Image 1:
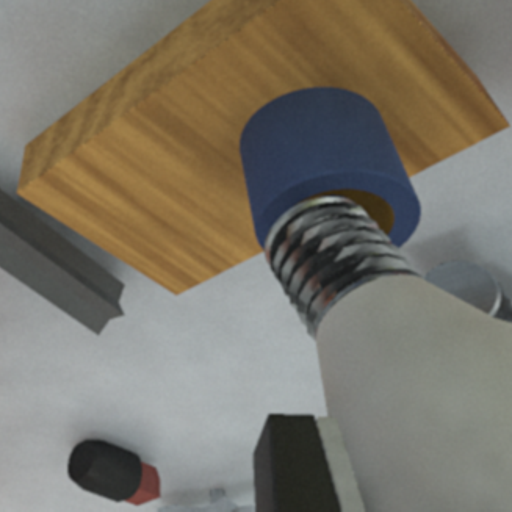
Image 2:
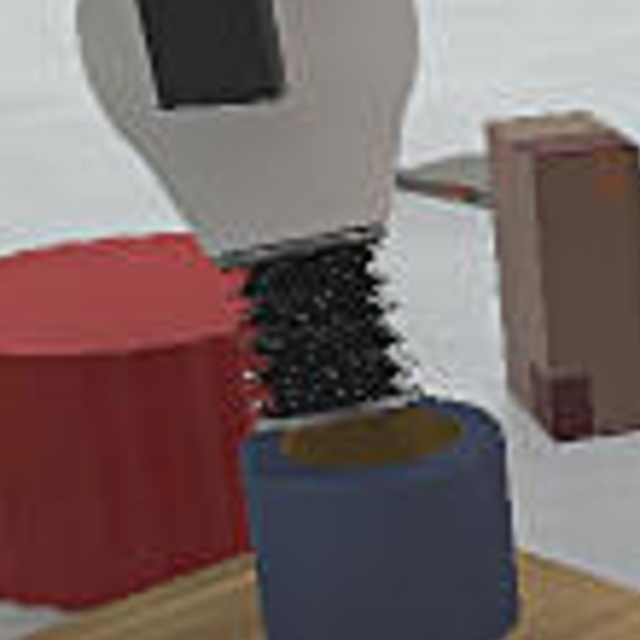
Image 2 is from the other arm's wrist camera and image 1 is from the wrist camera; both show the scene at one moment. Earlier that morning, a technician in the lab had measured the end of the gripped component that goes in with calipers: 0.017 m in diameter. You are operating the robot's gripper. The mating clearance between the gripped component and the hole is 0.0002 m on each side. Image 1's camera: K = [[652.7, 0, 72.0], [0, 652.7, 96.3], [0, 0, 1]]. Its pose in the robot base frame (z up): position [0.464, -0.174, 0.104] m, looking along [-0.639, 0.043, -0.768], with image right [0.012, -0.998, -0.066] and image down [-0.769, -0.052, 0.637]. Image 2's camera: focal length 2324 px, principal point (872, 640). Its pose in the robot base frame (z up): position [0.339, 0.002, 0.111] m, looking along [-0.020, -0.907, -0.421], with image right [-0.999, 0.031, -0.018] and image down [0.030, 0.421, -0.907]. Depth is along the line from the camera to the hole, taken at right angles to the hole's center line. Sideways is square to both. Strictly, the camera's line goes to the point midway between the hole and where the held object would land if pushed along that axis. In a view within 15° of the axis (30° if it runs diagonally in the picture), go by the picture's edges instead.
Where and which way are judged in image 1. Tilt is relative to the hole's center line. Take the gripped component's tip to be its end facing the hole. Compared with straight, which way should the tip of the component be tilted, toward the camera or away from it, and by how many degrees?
Toward the camera, 3°
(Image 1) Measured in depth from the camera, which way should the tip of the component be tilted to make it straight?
Toward the camera
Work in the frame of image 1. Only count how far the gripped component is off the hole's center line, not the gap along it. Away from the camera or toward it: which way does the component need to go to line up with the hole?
away
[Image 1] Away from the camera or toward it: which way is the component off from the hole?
toward
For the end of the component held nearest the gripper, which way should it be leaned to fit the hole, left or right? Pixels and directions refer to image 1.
left
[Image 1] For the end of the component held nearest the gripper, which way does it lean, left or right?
right
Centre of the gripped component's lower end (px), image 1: (312, 235)
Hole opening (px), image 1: (336, 225)
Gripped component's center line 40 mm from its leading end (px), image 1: (505, 499)
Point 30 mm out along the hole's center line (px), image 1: (395, 415)
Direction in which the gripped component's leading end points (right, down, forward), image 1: [-0.18, -0.50, 0.85]
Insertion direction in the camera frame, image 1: [0.07, -0.64, 0.77]
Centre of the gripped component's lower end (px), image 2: (341, 418)
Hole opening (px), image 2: (372, 436)
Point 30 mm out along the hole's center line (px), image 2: (336, 128)
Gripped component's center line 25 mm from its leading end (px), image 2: (279, 154)
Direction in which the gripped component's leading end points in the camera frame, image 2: [0.19, 0.96, 0.19]
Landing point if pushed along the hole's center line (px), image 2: (346, 454)
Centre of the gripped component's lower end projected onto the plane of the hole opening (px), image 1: (307, 217)
